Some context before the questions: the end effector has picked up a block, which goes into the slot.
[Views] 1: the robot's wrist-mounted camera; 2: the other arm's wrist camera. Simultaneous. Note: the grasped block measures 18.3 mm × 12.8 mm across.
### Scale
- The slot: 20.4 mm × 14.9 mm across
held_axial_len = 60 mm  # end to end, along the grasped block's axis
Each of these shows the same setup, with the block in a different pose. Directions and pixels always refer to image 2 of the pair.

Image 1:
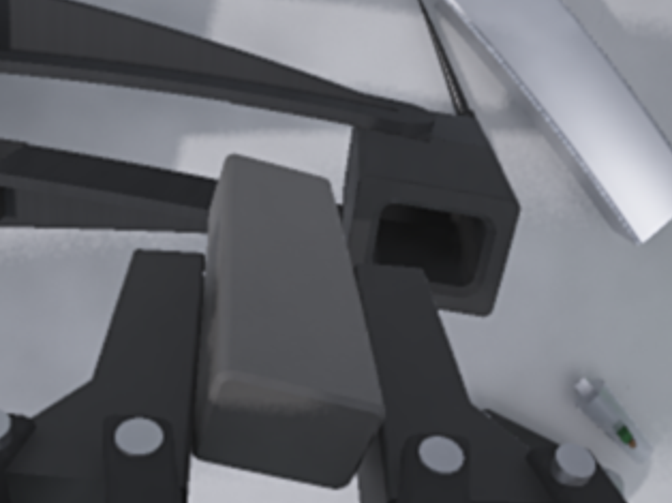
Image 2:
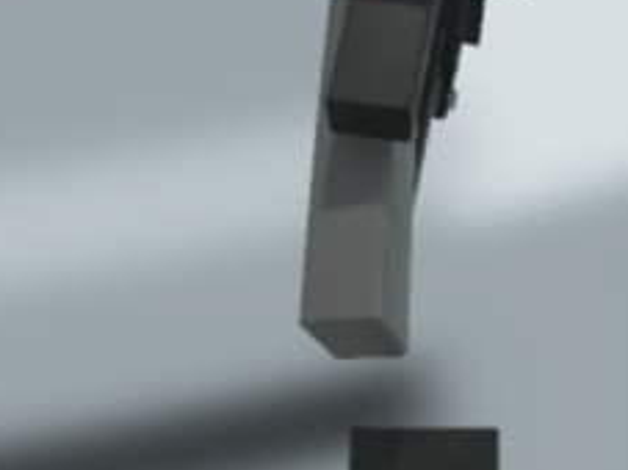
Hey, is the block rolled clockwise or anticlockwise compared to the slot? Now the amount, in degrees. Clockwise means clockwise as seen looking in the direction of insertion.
Clockwise, 10°
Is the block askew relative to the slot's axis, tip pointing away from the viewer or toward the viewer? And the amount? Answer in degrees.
Toward, 7°
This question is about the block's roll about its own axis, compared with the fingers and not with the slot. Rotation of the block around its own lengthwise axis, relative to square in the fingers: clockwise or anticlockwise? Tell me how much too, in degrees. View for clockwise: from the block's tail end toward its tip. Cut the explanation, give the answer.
Clockwise, 12°
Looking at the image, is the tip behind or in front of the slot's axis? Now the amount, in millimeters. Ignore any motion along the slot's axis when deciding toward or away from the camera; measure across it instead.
In front, 30 mm
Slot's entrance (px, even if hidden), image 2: (425, 432)

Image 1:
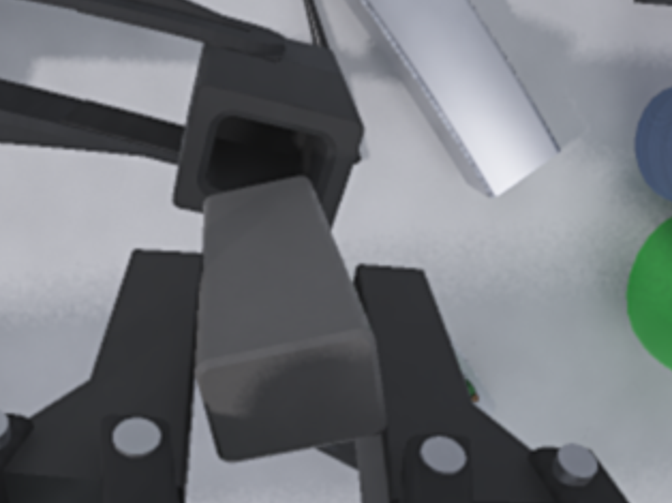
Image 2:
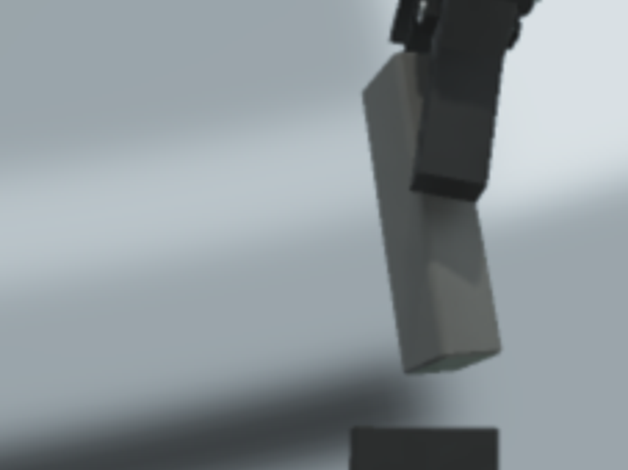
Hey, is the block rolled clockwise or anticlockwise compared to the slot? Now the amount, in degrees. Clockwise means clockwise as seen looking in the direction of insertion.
Anticlockwise, 27°
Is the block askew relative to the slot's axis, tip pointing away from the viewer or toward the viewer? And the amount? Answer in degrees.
Away, 1°
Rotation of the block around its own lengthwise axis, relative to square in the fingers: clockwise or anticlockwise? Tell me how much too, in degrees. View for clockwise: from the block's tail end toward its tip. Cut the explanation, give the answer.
Anticlockwise, 17°
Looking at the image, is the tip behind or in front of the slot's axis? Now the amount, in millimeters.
0 mm
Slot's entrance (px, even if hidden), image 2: (425, 432)

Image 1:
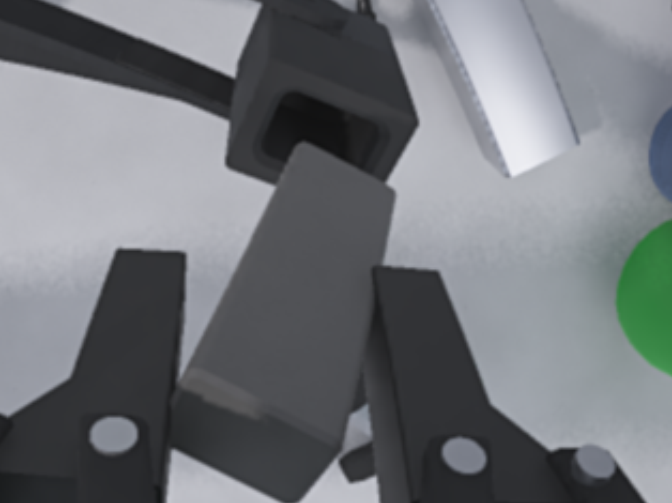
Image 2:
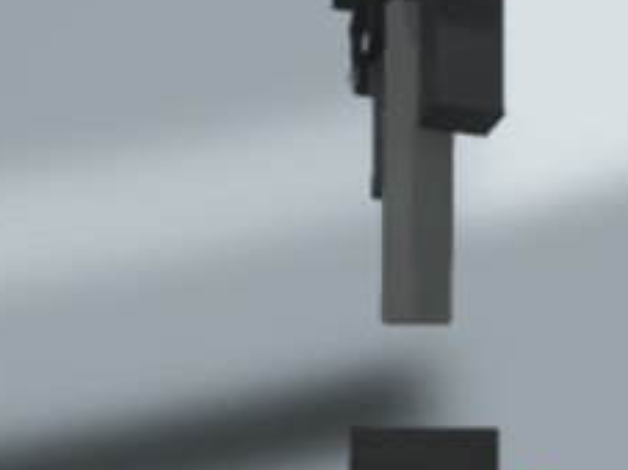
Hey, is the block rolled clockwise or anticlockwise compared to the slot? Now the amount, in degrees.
Clockwise, 1°
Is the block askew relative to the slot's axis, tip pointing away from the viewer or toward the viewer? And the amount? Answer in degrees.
Away, 12°
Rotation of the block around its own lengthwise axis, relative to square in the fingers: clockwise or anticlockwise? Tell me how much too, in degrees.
Clockwise, 19°
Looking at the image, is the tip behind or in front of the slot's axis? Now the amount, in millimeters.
Behind, 1 mm
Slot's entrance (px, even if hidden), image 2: (425, 432)

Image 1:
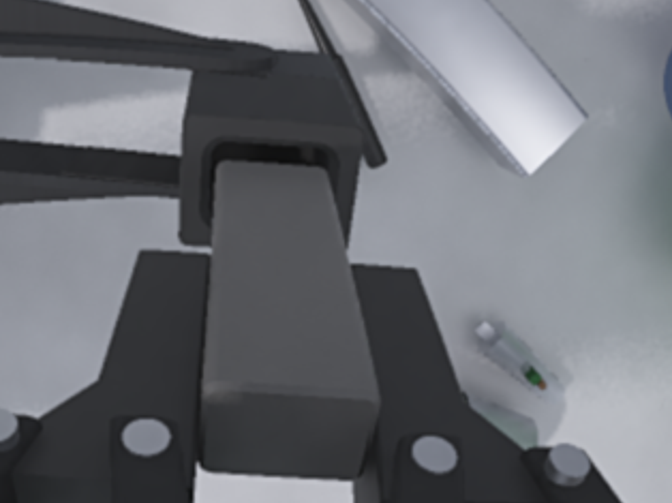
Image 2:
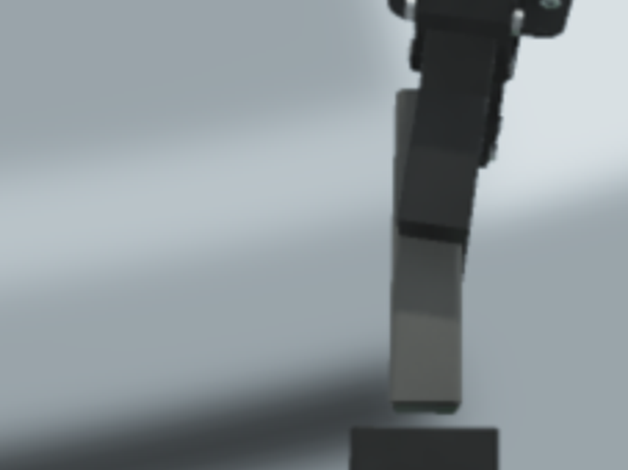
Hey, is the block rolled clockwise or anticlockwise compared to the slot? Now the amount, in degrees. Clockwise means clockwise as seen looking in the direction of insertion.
0°
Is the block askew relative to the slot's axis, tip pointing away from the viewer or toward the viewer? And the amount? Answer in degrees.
0°
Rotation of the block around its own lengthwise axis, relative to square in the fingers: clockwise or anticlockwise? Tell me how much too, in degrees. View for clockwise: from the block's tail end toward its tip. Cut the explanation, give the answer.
0°
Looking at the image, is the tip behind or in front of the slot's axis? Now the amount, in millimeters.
0 mm
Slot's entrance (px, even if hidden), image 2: (425, 432)

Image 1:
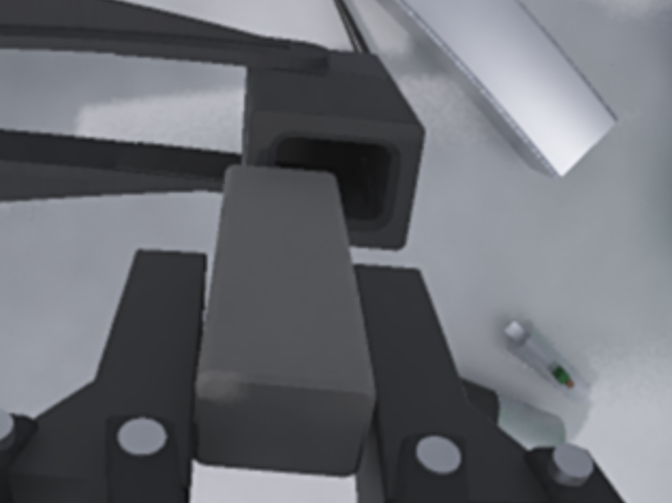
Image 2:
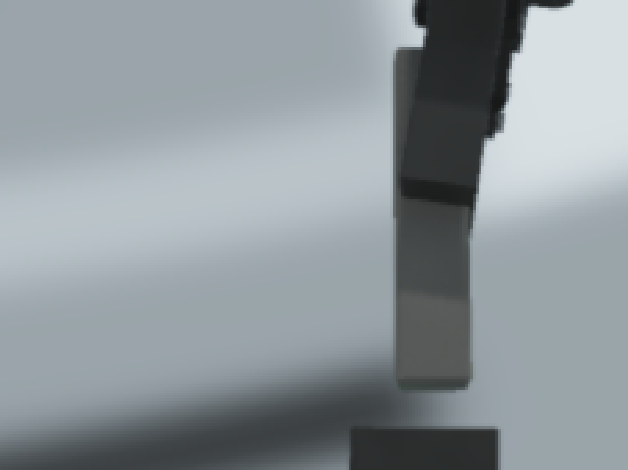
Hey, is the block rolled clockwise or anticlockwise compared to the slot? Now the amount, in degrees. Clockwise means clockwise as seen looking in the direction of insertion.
0°
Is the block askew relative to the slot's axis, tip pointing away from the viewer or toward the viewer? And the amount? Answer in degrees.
Away, 2°
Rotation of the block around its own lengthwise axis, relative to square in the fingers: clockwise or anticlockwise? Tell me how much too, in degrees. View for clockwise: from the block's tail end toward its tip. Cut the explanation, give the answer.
0°
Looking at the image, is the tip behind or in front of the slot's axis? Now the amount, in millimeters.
In front, 10 mm
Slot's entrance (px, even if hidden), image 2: (425, 432)

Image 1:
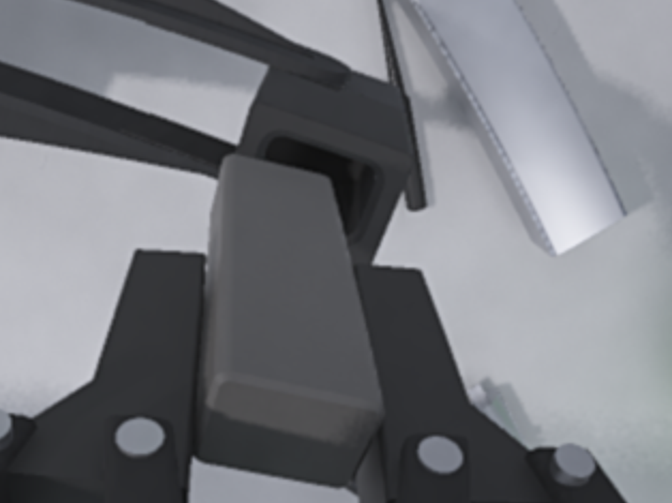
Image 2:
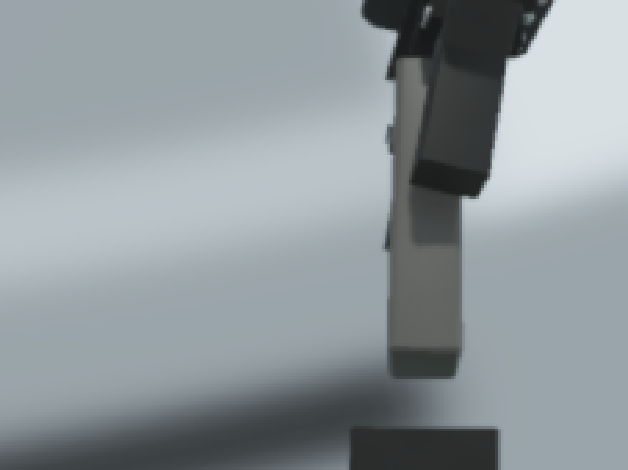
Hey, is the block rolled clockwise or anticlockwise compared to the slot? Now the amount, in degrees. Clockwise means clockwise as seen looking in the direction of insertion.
Anticlockwise, 2°
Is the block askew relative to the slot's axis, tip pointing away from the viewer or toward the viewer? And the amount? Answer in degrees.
Toward, 8°
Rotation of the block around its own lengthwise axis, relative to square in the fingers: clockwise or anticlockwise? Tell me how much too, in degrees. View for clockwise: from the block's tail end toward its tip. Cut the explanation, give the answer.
Clockwise, 10°
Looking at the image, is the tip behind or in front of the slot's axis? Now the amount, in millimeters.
In front, 7 mm
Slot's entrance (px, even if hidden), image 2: (425, 432)
